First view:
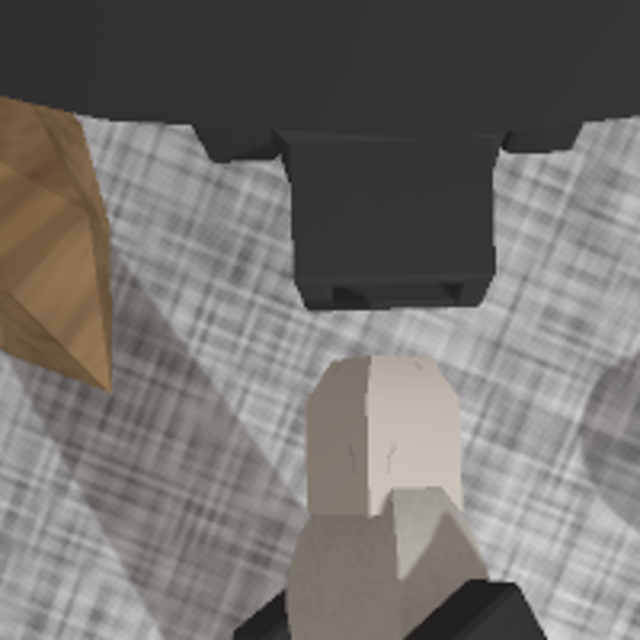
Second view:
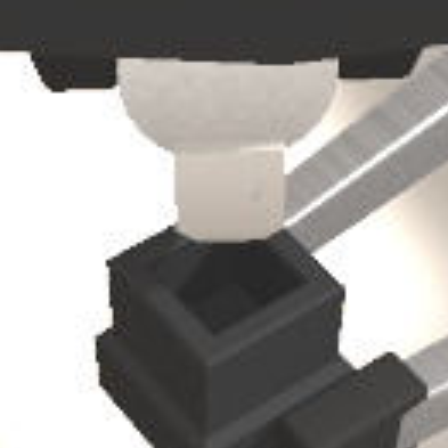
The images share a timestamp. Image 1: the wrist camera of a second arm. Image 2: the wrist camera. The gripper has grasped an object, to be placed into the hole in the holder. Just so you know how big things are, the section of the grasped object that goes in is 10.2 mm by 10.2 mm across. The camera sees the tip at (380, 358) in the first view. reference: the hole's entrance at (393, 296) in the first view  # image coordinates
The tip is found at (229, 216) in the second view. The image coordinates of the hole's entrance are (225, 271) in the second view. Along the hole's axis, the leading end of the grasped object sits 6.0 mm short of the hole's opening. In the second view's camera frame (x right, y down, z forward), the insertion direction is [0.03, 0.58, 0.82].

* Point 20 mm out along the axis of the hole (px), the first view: (399, 511)
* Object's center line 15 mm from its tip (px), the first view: (384, 521)
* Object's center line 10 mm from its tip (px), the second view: (228, 144)
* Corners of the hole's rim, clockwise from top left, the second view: (145, 261), (236, 212), (305, 280), (212, 333)
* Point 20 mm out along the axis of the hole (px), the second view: (228, 126)
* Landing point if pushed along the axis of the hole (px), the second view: (228, 256)
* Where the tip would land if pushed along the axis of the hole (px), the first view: (378, 294)
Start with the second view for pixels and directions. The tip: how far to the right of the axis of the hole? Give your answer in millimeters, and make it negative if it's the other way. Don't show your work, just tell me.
0.3
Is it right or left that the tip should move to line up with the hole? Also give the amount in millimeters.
0.3 mm left
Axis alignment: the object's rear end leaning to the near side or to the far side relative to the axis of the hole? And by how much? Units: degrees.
1° to the near side
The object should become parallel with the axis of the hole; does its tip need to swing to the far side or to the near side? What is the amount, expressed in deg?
1° to the near side
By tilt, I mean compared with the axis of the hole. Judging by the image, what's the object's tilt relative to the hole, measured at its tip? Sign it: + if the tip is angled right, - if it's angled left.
2°
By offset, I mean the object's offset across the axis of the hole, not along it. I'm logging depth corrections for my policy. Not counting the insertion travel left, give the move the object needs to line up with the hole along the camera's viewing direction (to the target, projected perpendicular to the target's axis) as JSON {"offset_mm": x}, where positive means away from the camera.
{"offset_mm": -2.0}
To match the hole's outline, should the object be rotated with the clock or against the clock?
against
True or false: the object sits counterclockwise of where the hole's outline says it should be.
False.
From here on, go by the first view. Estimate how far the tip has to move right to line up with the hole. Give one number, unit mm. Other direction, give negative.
1.4
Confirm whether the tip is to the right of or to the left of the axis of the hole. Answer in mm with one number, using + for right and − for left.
-1.4
